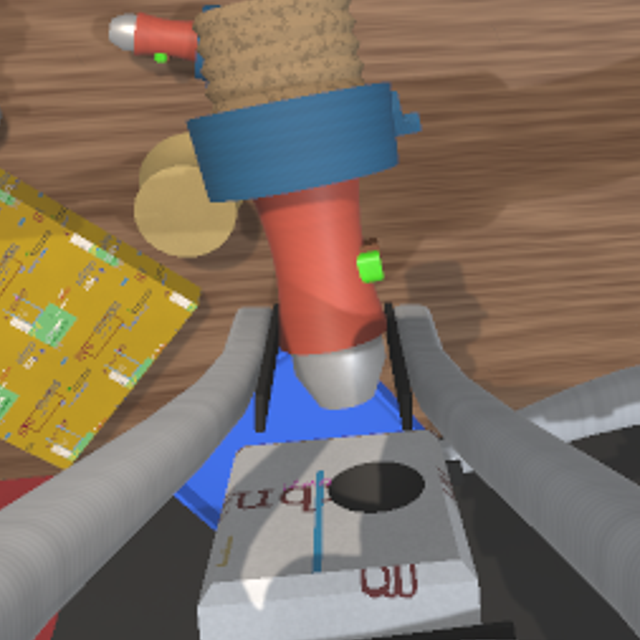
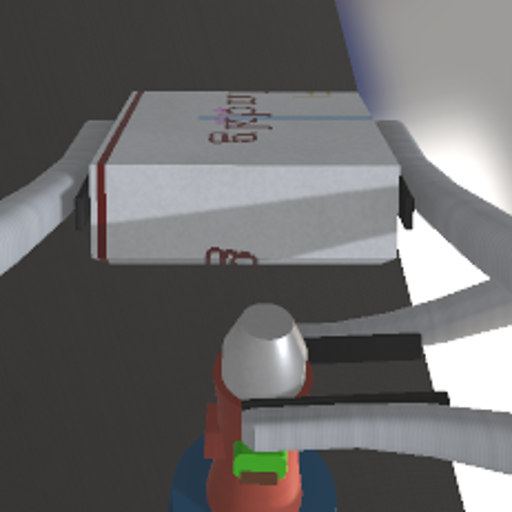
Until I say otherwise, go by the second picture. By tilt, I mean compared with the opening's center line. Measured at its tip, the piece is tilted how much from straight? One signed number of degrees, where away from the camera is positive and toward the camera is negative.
-6°
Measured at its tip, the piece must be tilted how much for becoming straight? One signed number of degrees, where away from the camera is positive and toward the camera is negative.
+6°
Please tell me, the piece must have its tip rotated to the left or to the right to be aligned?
To the left.
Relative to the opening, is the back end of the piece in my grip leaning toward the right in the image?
No
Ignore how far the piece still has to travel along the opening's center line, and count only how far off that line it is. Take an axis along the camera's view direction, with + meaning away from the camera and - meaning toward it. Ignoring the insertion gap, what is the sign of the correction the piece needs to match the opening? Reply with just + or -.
-
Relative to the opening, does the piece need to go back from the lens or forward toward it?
Forward toward the lens, 4 mm.
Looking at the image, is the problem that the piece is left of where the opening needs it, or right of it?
It's right of it.
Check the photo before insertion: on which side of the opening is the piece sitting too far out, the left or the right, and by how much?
The right, 5 mm
